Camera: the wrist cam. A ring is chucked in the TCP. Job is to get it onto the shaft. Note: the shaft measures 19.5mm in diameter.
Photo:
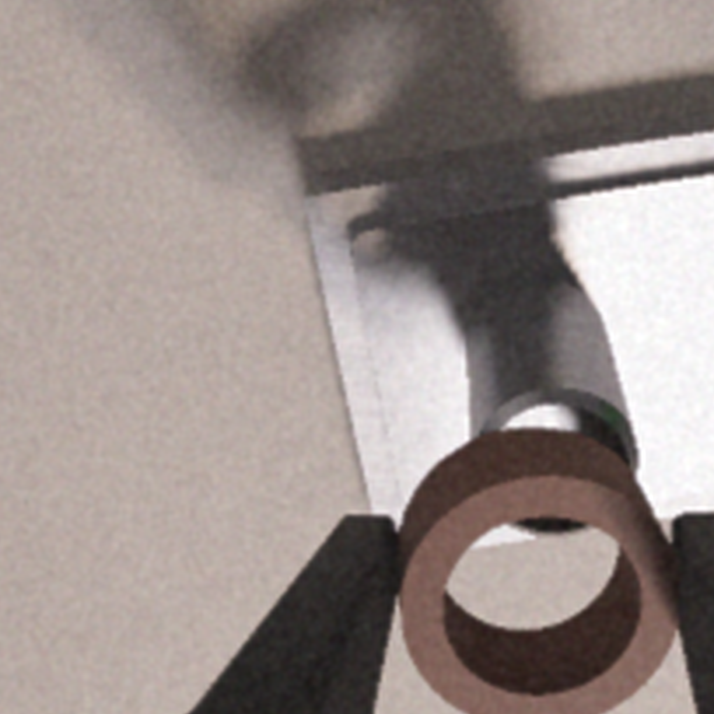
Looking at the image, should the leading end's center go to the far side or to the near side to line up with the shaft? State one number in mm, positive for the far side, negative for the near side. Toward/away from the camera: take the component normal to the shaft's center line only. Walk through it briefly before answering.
Leading end at (527, 547), shaft at (556, 470)
Gap along the axis ≈ 8.6 mm
Pushed straight on, it lands at (523, 508)
Its miss has a component of 33.0 px to the far side
Scale that way ≈ 7.63 px/mm
Offset = 33.0 / 7.63 = 4.3 mm
Answer: -4.3

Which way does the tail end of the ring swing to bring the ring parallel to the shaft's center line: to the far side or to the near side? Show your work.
If it were straight, the ring would be seen about 32° from end-on
It's seen about 25° from end-on
Its tail end leans 32 - 25 = 7° to the near side, so its leading end points to the far side
Answer: Far side

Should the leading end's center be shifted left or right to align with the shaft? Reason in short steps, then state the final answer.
Leading end at (527, 547), shaft at (556, 470)
Gap along the axis ≈ 8.6 mm
Pushed straight on, it lands at (523, 508)
Its miss has a component of 38.3 px left
Scale that way ≈ 8.78 px/mm
Offset = 38.3 / 8.78 = 4.4 mm
Answer: Right

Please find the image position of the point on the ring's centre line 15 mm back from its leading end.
(542, 608)

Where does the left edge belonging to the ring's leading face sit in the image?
(398, 567)

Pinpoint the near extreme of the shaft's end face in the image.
(548, 405)

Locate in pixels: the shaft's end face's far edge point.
(564, 532)

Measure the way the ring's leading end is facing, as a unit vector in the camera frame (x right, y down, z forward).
[-0.09, -0.30, 0.95]

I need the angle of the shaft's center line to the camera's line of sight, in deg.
29°

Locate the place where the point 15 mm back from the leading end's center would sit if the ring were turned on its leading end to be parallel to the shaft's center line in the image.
(535, 624)

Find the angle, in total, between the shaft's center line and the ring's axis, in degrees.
8°
